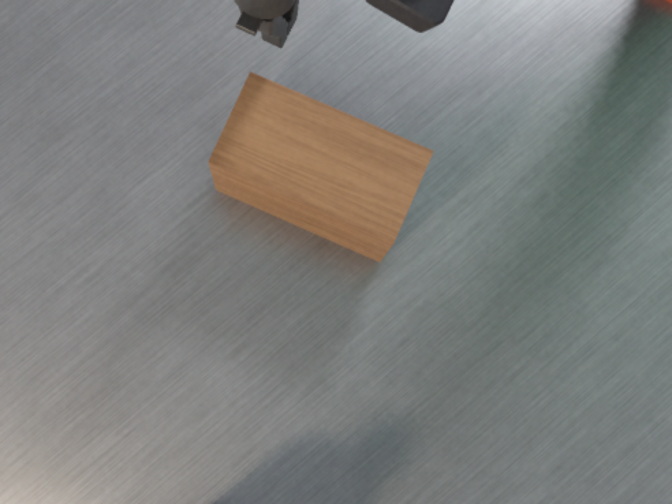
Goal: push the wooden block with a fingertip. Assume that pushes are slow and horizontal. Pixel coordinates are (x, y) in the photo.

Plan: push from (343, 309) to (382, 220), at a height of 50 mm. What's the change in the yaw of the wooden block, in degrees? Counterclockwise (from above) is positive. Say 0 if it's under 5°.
25
